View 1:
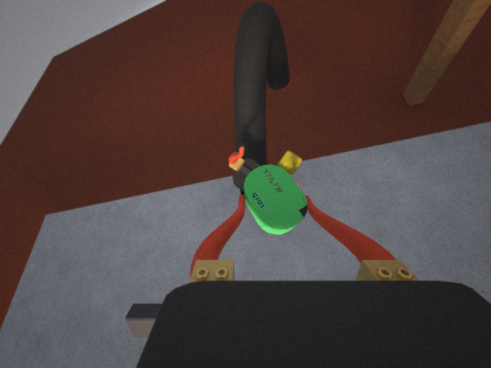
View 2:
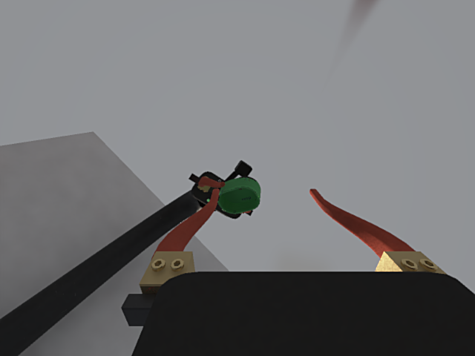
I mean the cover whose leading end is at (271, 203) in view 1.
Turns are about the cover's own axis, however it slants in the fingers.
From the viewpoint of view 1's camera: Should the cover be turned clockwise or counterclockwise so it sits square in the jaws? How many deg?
Clockwise, 30.2°
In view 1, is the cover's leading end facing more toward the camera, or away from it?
Away
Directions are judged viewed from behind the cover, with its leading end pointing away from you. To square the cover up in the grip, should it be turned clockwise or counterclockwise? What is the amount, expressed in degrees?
Clockwise, 30.2°
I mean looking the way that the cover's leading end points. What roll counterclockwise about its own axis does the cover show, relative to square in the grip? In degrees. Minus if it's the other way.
30.2
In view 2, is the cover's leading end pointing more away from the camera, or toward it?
Toward
